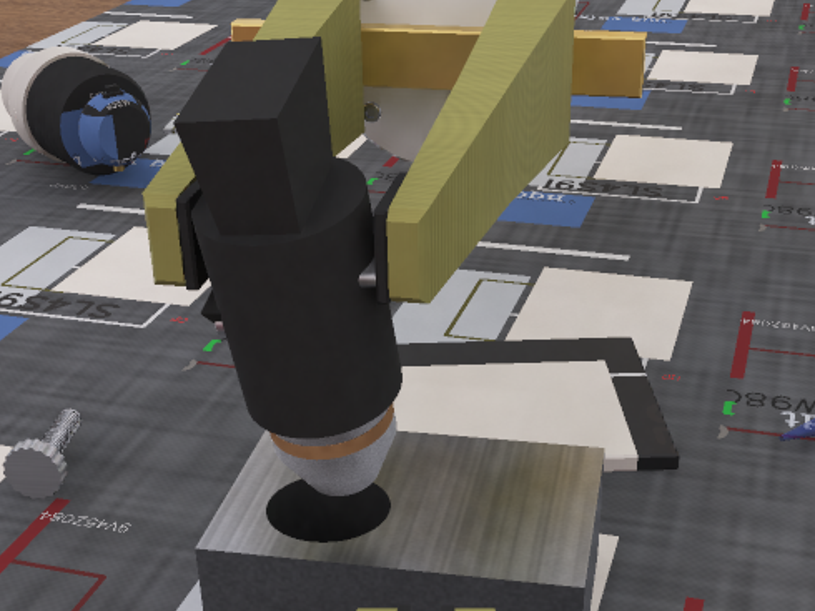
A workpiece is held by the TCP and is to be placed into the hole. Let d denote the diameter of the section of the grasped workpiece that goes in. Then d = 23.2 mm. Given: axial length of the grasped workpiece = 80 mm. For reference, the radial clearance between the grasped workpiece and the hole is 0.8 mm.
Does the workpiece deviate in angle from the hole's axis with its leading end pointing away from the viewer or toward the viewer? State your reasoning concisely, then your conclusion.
If it were straight, the workpiece would be seen about 59° from end-on
It's seen about 50° from end-on
Its rear end leans 59 - 50 = 9° toward the viewer, so its leading end points away from the viewer
Answer: Away
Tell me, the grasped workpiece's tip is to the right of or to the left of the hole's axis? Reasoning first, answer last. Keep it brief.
Leading end at (344, 471), hole at (328, 506)
Gap along the axis ≈ 11.3 mm
Pushed straight in, it lands at (347, 521)
Its miss has a component of 17.7 px to the right
Scale that way ≈ 5.08 px/mm
Offset = 17.7 / 5.08 = 3.5 mm
Answer: Right
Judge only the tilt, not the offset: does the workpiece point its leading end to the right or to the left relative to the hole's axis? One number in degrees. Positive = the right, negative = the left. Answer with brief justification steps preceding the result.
Leading end at (344, 471)
50 mm back along its center line: (291, 248)
If it were straight, that would be at (330, 223)
The difference has a component of 40.9 px to the left
At about 5.94 px/mm, that's 40.9 / 5.94 = 6.9 mm
Its rear end leans asin(6.9 / 50) = 8° that way, so its leading end points to the right
Answer: 8
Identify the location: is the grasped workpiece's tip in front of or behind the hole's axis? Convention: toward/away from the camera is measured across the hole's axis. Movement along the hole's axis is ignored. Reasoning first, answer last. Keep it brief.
Leading end at (344, 471), hole at (328, 506)
Gap along the axis ≈ 11.3 mm
Pushed straight in, it lands at (347, 521)
Its miss has a component of 15.4 px toward the viewer
Scale that way ≈ 2.78 px/mm
Offset = 15.4 / 2.78 = 5.5 mm
Answer: In front
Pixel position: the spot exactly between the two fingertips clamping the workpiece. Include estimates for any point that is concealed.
(282, 252)
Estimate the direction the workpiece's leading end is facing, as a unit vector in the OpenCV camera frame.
[0.13, 0.75, 0.65]
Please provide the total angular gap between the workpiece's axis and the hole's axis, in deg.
12
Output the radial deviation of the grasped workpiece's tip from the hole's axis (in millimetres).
6.5
